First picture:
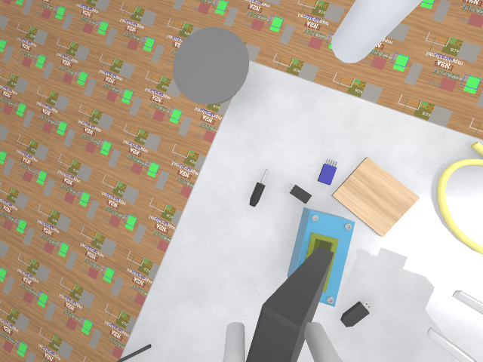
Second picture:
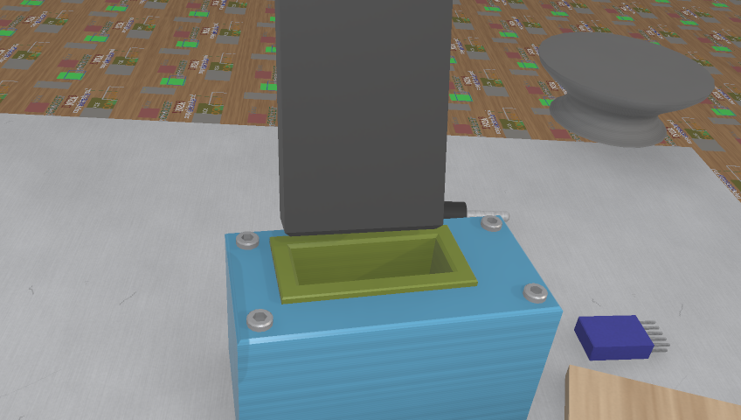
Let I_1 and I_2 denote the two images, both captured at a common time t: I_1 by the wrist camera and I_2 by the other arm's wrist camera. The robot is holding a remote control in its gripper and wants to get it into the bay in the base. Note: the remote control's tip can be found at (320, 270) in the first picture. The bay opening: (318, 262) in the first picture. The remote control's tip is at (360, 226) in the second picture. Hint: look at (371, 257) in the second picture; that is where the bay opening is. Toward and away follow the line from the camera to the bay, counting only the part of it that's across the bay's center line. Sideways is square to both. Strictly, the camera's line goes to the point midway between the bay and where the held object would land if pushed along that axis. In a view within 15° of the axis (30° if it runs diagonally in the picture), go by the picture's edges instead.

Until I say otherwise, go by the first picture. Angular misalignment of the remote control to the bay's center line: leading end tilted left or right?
Right
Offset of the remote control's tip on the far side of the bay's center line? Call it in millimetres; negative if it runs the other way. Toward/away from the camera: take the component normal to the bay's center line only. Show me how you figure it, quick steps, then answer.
The first picture: leading end at (320, 270), bay at (318, 262)
The second picture: leading end at (360, 226), bay at (371, 257)
Let g be the gap along the axis, d the offset away from the first picture's camera, and s the offset to the right in the first picture
s ≈ -2.9 mm
In the first picture it looks 5.9 mm out along the axis: 0.35 g + 0.94 d + 0.02 s = 5.9
In the second picture it looks 7.4 mm out along the axis: 0.78 g - 0.55 d - 0.28 s = 7.4
Solving: g = 10.2 mm, d = 2.5 mm
=> 2.5
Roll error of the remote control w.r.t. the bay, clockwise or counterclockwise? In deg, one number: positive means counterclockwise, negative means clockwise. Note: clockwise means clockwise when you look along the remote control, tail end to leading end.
-3
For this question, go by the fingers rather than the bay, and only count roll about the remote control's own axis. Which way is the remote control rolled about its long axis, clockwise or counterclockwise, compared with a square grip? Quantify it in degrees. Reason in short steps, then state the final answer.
Across its leading end, its midline runs from (314, 267) to (326, 273)
Square in the fingers, that would run from (313, 269) to (326, 271)
So it's rolled about 18° clockwise
=> Clockwise, 18 degrees
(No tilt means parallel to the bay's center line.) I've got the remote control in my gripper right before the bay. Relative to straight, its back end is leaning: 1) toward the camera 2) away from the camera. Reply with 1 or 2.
1
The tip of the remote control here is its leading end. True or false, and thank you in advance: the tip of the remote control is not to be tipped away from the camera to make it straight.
True
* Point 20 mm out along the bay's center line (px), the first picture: (324, 270)
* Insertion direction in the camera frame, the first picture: [0.14, 0.04, 0.99]
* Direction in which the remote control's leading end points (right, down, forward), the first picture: [0.46, 0.12, 0.88]
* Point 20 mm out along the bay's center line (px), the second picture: (379, 192)
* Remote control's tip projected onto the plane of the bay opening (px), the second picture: (357, 258)
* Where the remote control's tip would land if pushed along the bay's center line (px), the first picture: (317, 266)
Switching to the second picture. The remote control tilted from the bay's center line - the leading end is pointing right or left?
Right
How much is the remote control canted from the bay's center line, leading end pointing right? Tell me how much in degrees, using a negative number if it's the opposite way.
5
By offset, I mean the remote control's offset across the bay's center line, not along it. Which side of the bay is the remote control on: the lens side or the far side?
the lens side
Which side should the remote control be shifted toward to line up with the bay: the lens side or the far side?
the far side
